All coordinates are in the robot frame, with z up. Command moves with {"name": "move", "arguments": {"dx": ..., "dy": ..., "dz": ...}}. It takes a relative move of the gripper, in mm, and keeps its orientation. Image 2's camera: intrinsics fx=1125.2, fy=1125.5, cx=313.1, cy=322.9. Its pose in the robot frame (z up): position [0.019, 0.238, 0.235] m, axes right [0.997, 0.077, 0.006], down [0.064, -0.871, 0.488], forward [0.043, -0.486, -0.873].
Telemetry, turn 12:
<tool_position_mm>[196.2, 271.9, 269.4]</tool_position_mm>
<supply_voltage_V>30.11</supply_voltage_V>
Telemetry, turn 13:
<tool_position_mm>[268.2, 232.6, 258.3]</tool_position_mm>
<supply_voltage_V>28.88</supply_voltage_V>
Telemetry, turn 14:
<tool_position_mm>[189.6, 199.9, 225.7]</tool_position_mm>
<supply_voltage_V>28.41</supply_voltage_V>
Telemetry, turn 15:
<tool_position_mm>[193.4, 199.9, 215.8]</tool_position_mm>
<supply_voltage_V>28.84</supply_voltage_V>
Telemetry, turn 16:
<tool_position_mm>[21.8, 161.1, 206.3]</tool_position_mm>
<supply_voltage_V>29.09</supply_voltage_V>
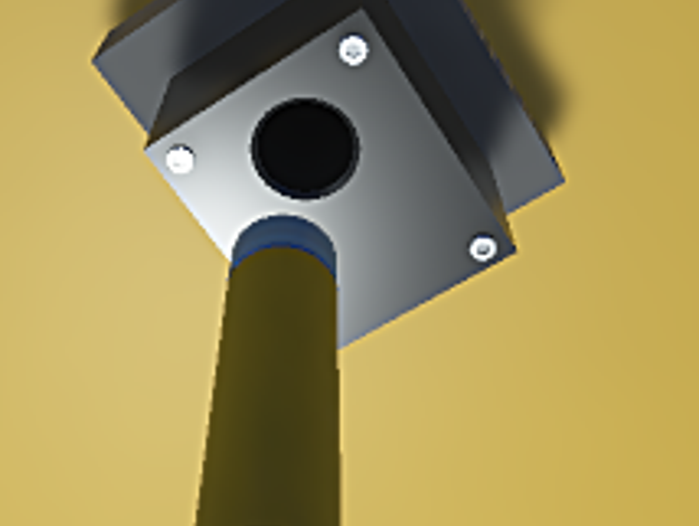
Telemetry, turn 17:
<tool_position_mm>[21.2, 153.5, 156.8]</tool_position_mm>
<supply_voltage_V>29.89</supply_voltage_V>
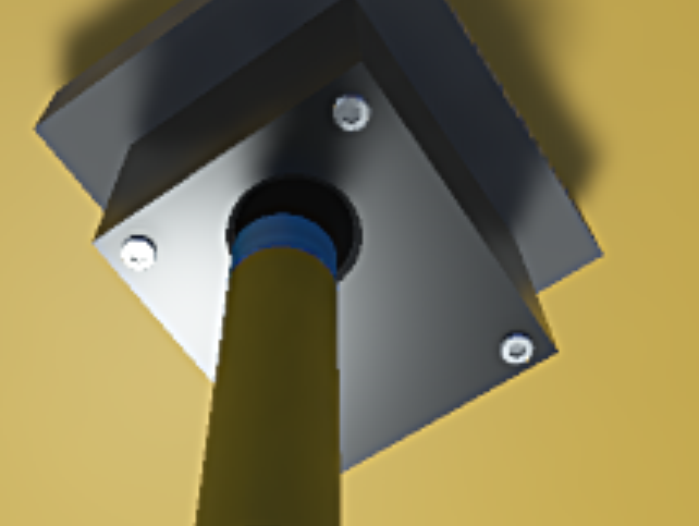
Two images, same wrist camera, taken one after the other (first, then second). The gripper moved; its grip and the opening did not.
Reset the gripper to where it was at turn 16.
{"name": "move", "arguments": {"dx": 0.6, "dy": 7.6, "dz": 49.5}}
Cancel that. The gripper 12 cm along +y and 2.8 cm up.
{"name": "move", "arguments": {"dx": 0.0, "dy": 120.0, "dz": 28.0}}
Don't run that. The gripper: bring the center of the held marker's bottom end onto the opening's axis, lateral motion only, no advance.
{"name": "move", "arguments": {"dx": 1.5, "dy": 0.1, "dz": 0.0}}
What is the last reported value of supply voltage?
29.89 V
